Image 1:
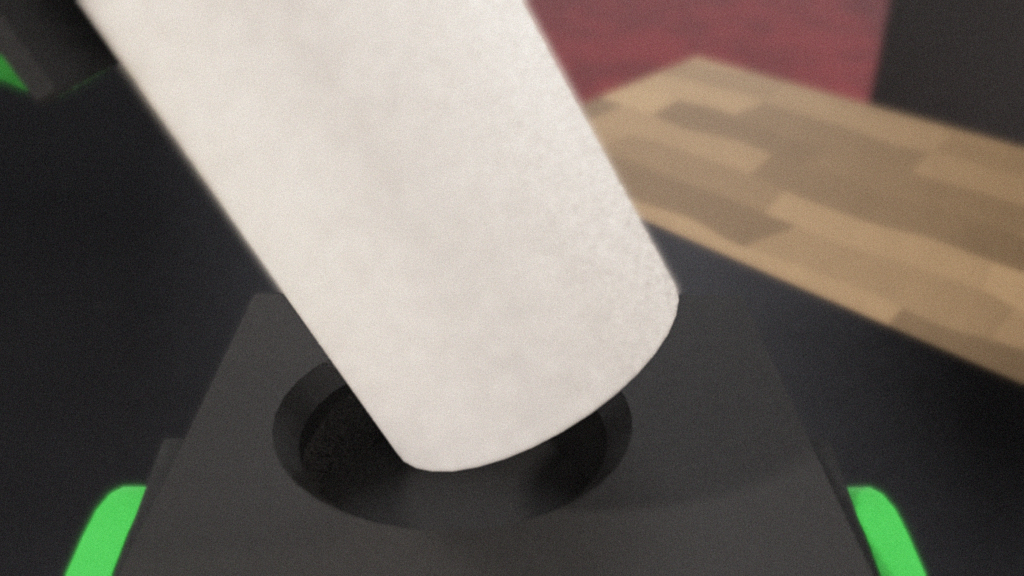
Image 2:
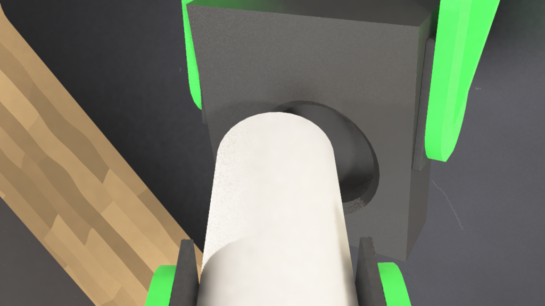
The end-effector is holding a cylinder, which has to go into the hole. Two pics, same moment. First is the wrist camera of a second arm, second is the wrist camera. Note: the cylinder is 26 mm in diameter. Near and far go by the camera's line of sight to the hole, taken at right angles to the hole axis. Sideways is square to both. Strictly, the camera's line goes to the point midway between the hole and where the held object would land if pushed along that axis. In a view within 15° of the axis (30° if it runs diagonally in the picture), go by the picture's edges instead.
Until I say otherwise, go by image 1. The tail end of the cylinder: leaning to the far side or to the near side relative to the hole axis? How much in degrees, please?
far side, 3°
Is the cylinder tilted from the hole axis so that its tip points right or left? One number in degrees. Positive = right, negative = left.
+30
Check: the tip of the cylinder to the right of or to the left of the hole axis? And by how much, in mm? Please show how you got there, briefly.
Tip at (530, 358), hole at (453, 413)
Gap along the axis ≈ 6.8 mm
Pushed straight in, it lands at (529, 428)
Its miss has a component of 75.5 px right
Scale that way ≈ 11.82 px/mm
Offset = 75.5 / 11.82 = 6.4 mm
So: right, 6.4 mm
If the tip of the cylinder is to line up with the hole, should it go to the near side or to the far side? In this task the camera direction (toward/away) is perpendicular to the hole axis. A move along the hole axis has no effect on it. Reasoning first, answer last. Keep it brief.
Image 1: tip at (530, 358), hole at (453, 413)
Image 2: tip at (275, 162), hole at (315, 160)
Let g be the gap along the axis, d the offset away from image 1's camera, and s the offset to the right in image 1
s ≈ 6.4 mm
In image 1 it looks 4.2 mm out along the axis: 0.84 g + 0.55 d - 0.02 s = 4.2
In image 2 it looks -6.5 mm across the axis (right is positive): 0.58 d - 0.82 s = -6.5
Solving: g = 6.6 mm, d = -2.2 mm
So: far side
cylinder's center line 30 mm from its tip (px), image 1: (325, 28)
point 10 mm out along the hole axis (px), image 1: (451, 310)
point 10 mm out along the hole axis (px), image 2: (295, 185)
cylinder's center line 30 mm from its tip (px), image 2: (276, 263)
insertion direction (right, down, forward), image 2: [0.49, -0.51, 0.70]
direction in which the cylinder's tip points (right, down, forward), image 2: [0.00, -0.58, 0.81]
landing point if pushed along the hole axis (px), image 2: (289, 146)
